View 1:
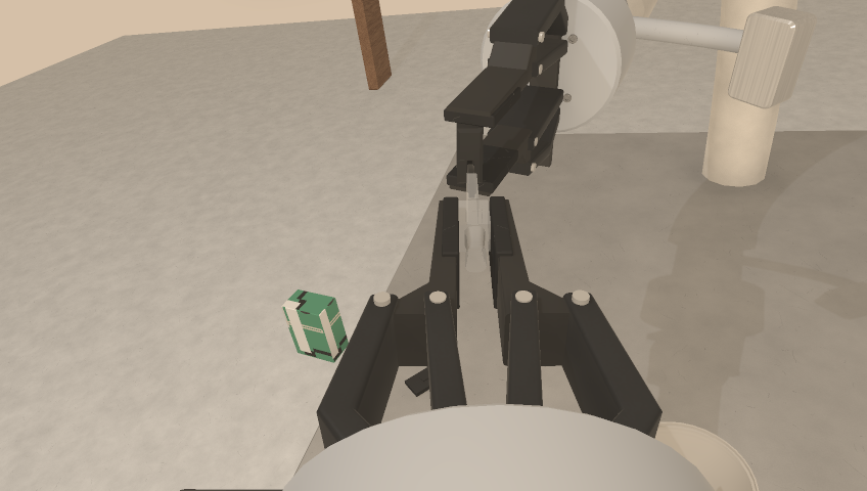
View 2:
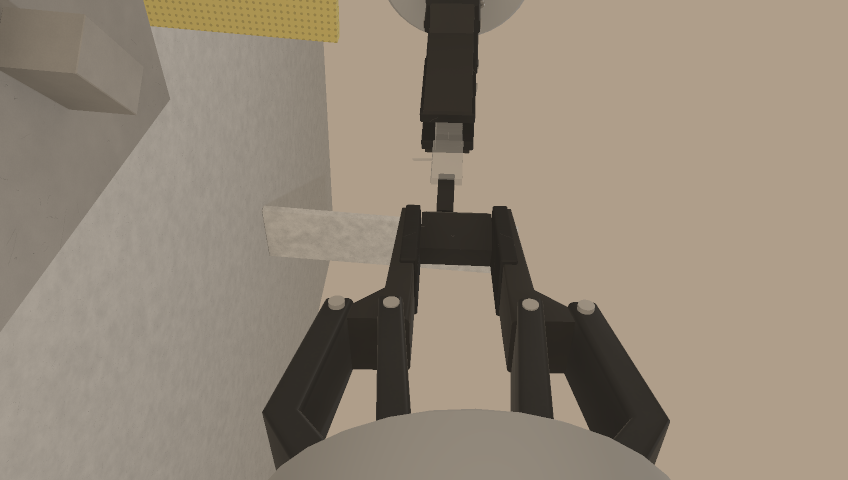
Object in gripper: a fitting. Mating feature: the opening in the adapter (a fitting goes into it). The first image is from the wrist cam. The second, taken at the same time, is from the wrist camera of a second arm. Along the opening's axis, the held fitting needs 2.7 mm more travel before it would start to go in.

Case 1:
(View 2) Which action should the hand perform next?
It's lined up and straight, so guide it straight in.
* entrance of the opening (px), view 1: [470, 167]
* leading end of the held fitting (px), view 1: [470, 170]
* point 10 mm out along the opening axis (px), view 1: [471, 178]
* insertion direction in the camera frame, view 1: [0.03, -0.56, 0.83]
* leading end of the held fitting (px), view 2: [444, 212]
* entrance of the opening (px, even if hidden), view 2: [444, 217]
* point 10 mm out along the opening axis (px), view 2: [445, 196]
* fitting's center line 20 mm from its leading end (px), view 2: [446, 171]
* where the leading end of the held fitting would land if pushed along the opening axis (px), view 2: [444, 217]
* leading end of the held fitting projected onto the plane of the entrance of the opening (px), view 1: [470, 167]
